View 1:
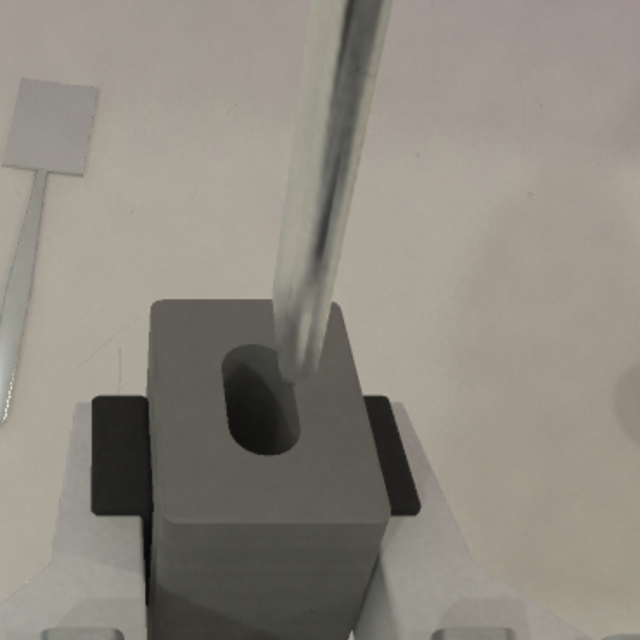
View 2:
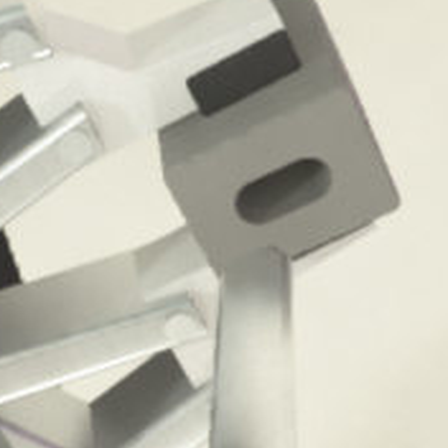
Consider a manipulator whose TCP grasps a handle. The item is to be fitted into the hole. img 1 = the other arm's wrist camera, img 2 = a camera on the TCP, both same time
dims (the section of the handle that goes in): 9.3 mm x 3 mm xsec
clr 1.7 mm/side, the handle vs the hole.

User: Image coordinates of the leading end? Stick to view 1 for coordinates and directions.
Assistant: (289, 356)
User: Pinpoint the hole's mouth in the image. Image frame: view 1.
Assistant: (259, 397)
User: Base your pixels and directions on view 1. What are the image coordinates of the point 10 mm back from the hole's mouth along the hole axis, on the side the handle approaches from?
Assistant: (272, 322)
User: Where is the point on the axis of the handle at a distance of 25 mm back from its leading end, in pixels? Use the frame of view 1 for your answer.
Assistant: (328, 123)
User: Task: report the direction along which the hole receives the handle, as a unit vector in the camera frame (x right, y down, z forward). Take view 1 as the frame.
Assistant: [0.00, 0.76, 0.65]
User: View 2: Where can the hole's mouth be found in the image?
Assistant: (283, 191)
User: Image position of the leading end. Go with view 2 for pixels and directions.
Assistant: (256, 257)
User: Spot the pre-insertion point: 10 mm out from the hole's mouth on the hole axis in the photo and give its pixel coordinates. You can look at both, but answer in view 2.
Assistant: (293, 228)
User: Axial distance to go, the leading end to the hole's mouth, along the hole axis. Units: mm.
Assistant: 12 mm
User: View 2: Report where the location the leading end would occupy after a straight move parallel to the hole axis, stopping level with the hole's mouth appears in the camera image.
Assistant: (246, 212)
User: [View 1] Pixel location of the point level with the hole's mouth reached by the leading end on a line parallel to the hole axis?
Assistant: (273, 445)
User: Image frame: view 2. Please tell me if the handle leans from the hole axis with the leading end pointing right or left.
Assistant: Right
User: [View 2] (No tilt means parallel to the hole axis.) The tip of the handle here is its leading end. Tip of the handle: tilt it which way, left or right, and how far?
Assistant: 7° to the left
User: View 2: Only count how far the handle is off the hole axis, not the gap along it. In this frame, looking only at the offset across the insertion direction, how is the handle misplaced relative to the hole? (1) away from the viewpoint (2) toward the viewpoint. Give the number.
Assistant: 1
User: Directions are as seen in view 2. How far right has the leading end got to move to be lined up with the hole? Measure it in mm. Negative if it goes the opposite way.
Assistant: 5
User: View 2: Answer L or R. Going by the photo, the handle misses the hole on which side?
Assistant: L
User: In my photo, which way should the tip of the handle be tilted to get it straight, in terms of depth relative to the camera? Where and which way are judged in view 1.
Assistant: Toward the camera
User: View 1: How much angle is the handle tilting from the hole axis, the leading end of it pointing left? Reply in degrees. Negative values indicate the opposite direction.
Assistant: -1
